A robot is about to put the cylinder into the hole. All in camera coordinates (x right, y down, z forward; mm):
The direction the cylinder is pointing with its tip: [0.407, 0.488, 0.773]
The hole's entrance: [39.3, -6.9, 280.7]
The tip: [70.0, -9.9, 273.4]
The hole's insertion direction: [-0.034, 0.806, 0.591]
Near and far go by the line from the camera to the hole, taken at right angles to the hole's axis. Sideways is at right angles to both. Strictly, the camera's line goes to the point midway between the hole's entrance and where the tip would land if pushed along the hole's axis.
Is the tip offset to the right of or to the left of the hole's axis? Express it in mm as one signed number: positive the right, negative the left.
+30.5
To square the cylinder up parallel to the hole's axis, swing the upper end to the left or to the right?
Right
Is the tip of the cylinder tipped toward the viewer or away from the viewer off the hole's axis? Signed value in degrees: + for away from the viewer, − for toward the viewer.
+27
